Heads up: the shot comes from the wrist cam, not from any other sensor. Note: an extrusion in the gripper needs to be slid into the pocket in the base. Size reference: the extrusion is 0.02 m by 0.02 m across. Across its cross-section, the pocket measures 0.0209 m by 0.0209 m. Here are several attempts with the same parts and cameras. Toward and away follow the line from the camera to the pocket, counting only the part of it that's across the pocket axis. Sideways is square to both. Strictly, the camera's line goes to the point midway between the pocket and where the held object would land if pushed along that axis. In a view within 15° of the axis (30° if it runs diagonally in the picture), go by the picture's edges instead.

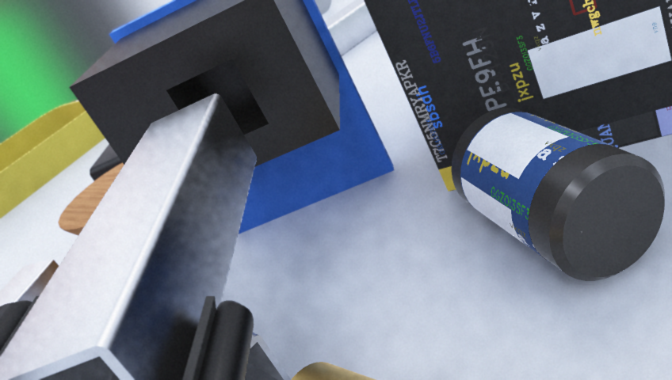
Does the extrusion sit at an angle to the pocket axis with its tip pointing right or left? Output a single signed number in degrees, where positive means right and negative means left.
0

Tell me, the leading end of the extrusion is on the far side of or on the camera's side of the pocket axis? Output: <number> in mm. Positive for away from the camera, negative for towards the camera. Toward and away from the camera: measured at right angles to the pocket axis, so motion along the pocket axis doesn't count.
-0.3

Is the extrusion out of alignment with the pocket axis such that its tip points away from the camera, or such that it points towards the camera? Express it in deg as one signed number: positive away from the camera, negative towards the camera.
0

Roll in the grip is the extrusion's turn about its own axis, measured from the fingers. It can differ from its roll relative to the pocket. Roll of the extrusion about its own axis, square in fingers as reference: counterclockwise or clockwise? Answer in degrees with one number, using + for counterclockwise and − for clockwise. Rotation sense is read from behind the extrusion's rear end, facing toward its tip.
25
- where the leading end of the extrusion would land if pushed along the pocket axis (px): (219, 106)

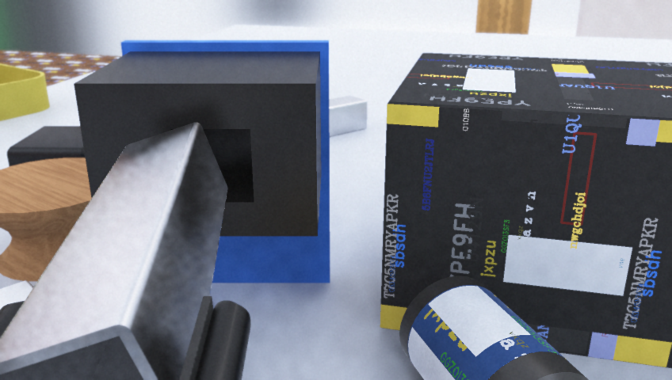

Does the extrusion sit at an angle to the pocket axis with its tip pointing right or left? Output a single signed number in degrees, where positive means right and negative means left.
-5

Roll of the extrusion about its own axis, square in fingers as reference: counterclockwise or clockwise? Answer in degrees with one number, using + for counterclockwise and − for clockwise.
18
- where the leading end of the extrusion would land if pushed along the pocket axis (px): (187, 154)

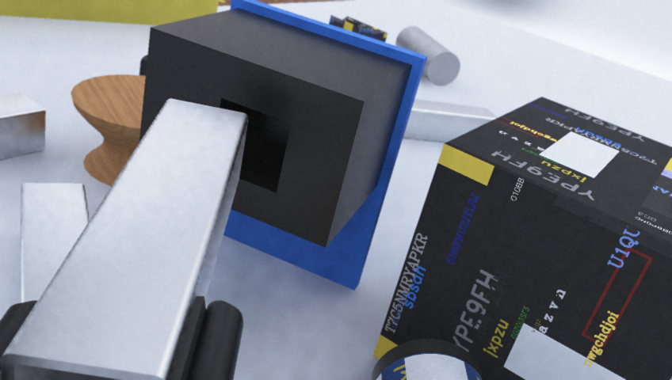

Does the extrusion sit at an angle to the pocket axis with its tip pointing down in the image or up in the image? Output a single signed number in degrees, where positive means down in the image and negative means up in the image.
-17

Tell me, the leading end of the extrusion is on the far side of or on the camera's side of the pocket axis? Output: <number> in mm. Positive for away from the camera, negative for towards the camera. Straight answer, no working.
0.2

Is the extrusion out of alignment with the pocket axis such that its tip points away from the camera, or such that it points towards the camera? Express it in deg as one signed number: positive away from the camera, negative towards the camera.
14

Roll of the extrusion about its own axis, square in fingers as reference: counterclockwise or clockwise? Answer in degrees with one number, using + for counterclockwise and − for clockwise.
-12
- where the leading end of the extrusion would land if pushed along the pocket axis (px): (235, 125)

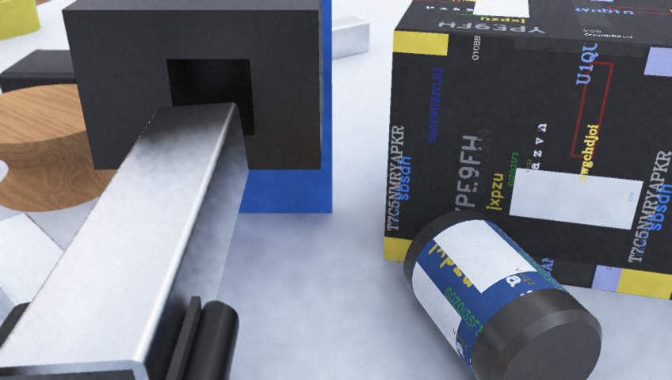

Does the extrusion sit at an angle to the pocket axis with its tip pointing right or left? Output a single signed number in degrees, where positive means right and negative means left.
0

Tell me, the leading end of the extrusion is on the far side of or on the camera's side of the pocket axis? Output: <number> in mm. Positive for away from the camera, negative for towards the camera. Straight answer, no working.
6.5

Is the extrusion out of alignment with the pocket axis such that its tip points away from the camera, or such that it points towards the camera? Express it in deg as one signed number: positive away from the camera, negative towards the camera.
0

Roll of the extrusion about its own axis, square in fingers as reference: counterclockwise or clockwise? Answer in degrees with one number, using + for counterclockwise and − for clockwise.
4
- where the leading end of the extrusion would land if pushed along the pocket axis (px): (212, 123)

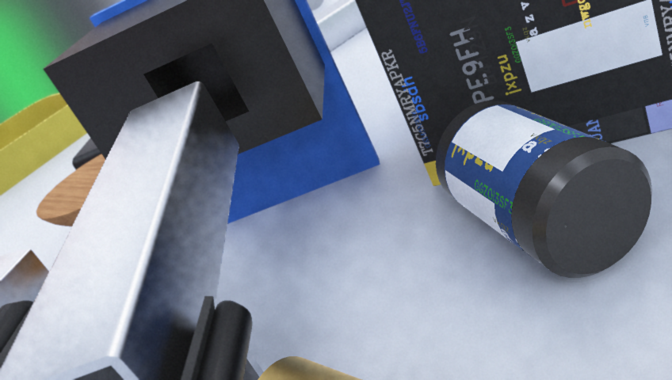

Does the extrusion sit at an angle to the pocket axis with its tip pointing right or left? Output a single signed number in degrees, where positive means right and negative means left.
-4

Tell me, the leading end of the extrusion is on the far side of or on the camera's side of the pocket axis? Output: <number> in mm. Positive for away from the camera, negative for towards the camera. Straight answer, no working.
1.0

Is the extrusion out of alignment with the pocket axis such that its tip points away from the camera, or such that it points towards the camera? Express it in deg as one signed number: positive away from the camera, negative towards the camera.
-1

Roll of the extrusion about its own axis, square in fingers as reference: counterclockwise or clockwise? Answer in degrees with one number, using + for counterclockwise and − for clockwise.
23
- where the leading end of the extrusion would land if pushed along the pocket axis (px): (201, 99)

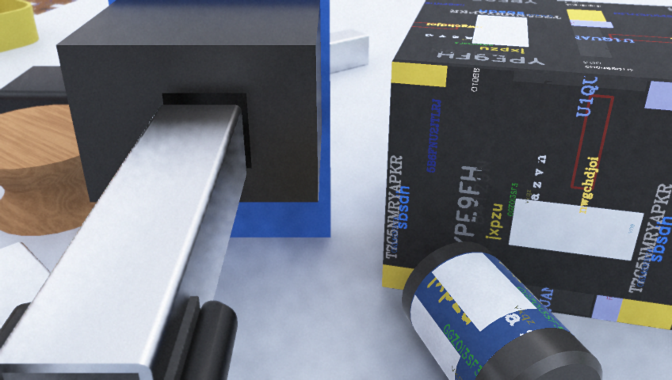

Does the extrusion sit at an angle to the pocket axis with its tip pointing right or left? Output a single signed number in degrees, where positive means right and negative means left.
0

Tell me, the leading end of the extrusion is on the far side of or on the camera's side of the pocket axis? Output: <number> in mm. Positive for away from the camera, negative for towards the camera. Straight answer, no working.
0.0

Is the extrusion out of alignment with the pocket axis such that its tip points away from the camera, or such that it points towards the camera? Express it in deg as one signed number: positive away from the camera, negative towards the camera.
0

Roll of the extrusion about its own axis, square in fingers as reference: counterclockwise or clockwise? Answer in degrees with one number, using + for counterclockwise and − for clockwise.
0
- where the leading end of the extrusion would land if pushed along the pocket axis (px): (208, 131)
